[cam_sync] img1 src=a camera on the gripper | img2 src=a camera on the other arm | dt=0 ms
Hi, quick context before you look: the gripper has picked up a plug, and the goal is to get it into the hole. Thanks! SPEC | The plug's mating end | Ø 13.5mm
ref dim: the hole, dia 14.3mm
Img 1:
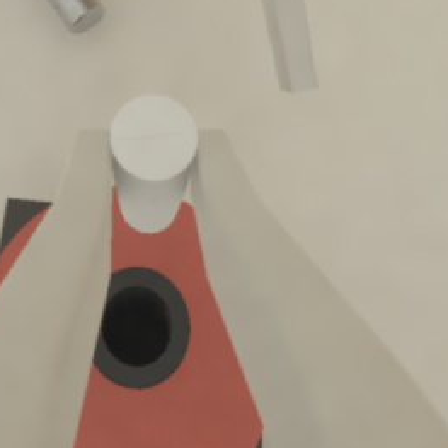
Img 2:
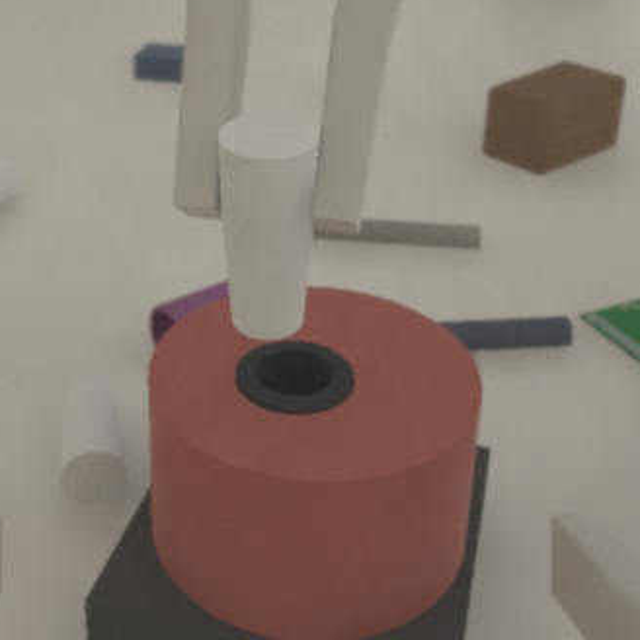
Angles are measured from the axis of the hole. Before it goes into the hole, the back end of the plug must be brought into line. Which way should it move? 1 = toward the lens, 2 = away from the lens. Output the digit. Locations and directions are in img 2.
2

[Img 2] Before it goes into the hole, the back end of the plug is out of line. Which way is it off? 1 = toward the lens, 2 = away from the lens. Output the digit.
1

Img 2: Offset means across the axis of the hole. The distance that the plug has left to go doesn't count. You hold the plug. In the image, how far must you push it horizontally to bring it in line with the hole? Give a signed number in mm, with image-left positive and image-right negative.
-5 mm

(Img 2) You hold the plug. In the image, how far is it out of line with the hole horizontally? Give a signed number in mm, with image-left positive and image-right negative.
+5 mm

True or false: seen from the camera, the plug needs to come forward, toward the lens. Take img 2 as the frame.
False
